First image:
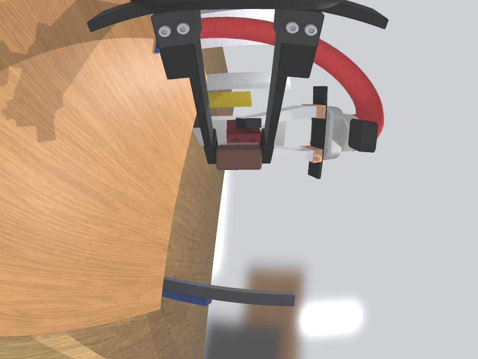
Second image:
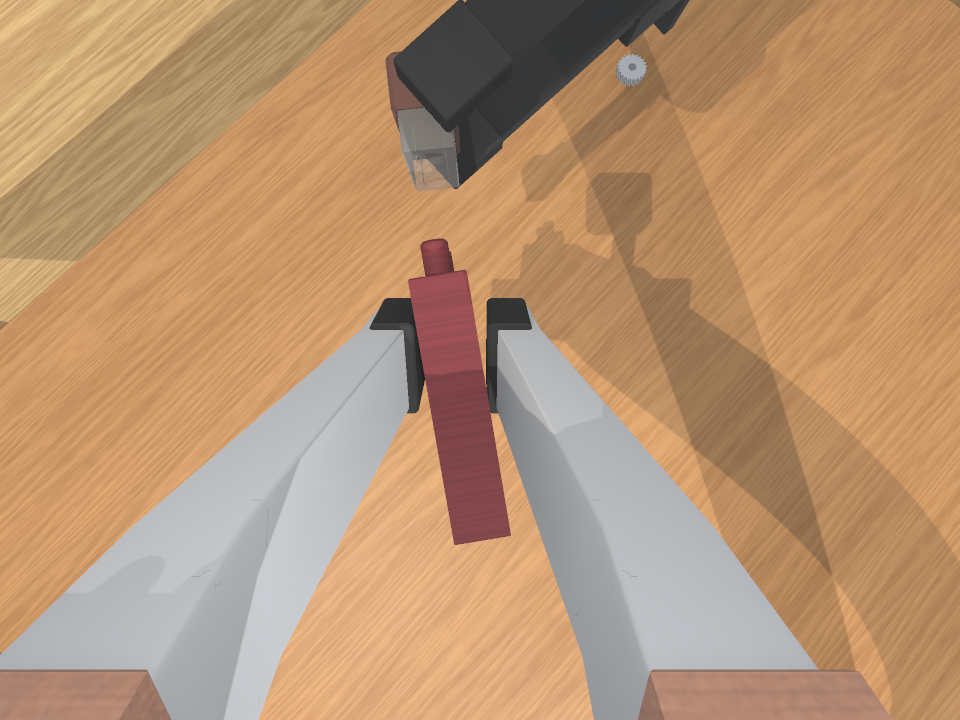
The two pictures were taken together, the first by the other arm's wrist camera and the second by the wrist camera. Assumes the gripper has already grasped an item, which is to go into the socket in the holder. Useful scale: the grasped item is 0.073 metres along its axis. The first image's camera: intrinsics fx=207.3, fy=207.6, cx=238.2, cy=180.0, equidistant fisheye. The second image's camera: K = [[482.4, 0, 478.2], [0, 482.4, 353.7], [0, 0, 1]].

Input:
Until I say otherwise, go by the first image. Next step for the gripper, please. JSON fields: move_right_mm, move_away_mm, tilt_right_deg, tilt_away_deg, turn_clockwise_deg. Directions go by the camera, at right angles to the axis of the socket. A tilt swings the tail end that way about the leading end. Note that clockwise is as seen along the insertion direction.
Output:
{"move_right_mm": -5.9, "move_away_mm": -1.7, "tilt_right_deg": 2, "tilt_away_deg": 3, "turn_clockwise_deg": 0}
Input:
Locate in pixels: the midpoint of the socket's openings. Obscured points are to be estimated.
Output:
(238, 150)
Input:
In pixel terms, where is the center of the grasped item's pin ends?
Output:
(245, 144)
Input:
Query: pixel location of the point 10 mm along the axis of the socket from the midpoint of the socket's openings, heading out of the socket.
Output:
(238, 146)
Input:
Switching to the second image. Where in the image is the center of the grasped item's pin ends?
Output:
(436, 247)
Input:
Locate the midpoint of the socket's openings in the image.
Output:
(433, 171)
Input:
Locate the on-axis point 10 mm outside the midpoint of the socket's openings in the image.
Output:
(437, 207)
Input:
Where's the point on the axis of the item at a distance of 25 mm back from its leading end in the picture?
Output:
(452, 339)
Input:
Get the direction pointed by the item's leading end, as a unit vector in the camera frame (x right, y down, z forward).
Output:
[-0.17, -0.98, -0.06]
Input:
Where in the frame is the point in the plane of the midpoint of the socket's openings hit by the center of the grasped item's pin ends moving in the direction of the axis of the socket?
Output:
(427, 164)
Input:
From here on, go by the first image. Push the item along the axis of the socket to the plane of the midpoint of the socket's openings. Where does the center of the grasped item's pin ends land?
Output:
(246, 151)
